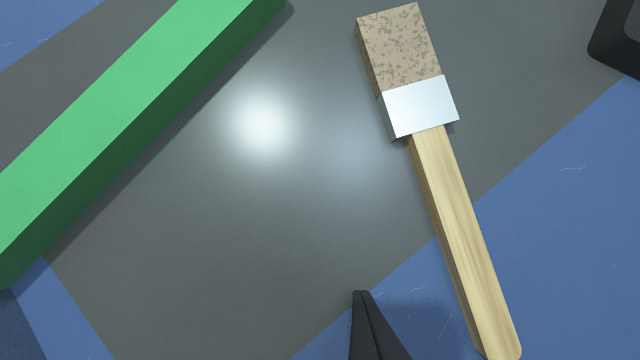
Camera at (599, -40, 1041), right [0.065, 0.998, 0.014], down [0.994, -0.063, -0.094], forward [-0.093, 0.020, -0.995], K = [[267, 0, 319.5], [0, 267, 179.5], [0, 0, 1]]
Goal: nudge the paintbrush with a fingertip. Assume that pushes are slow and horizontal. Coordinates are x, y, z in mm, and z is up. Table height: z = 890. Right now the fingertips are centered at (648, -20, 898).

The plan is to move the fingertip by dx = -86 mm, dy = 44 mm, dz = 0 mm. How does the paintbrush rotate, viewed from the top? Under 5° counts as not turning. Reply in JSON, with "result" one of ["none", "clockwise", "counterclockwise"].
{"result": "none"}
